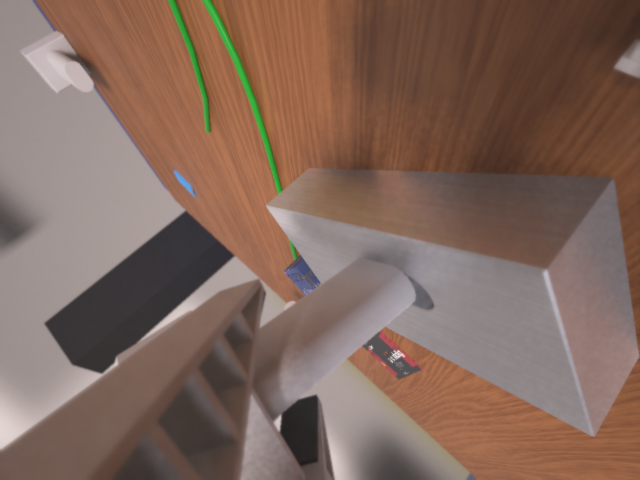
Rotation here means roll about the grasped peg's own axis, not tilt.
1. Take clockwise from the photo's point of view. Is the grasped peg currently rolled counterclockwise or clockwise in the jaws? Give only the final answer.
counterclockwise
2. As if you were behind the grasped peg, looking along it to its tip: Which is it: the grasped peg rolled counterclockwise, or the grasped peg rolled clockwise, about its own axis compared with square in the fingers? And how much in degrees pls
3.7° counterclockwise
